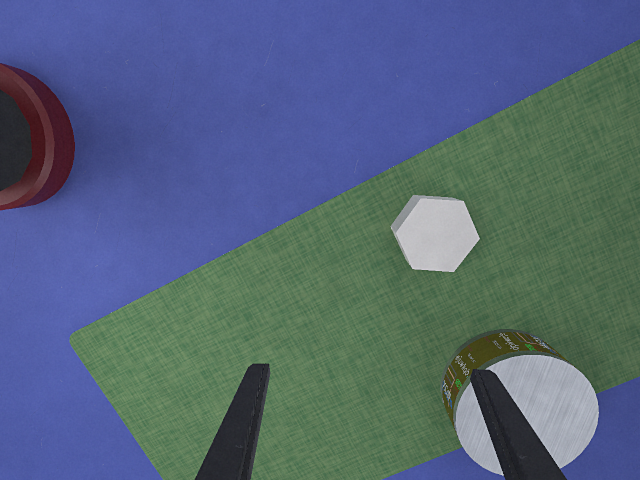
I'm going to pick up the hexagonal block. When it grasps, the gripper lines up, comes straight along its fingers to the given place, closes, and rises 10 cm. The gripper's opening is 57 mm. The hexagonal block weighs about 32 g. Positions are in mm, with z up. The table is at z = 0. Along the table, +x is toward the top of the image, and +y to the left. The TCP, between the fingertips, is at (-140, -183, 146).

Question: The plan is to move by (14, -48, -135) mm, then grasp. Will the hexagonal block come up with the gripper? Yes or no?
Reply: Yes

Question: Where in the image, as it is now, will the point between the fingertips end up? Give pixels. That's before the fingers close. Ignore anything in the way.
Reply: (429, 233)

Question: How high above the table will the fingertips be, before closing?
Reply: 11 mm
